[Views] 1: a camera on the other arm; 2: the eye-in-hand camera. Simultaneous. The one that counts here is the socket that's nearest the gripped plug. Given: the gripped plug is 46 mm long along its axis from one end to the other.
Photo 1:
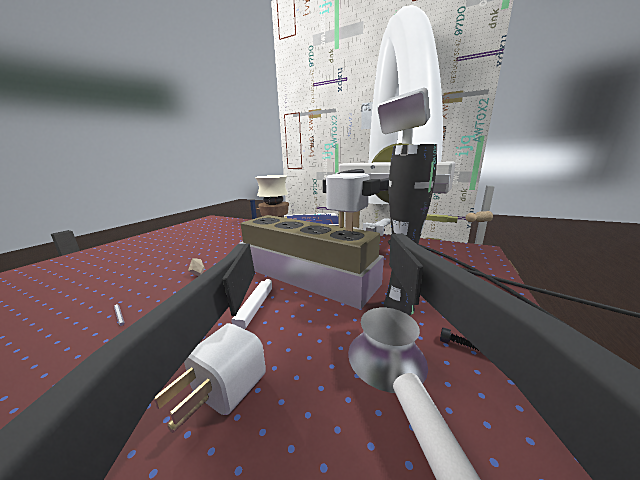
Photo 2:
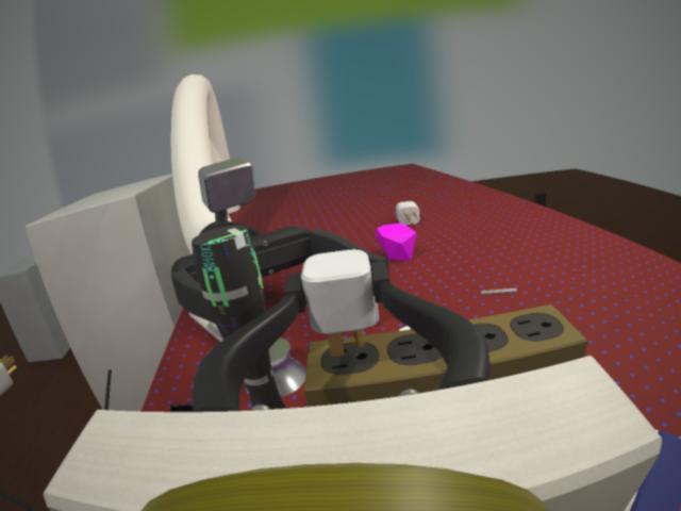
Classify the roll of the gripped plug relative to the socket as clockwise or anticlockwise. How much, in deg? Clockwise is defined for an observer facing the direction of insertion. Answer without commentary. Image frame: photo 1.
0°

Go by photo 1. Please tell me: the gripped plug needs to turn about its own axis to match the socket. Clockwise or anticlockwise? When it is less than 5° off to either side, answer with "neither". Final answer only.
neither

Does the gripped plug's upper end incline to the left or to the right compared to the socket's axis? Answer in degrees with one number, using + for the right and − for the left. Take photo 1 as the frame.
0

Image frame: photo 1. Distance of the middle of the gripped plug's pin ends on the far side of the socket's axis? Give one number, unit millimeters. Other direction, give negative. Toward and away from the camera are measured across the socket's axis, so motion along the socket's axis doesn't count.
0
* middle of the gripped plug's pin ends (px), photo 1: [347, 228]
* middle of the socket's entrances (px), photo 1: [347, 235]
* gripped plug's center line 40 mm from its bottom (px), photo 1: [347, 181]
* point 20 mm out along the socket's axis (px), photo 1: [347, 213]
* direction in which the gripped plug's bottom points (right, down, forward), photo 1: [0.03, 0.95, 0.32]
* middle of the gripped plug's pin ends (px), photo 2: [348, 347]
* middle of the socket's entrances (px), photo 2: [349, 357]
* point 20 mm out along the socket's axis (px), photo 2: [344, 324]
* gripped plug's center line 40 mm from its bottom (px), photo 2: [336, 274]
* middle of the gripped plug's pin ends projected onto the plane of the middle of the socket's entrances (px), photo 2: [349, 357]
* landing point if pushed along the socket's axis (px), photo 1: [347, 235]
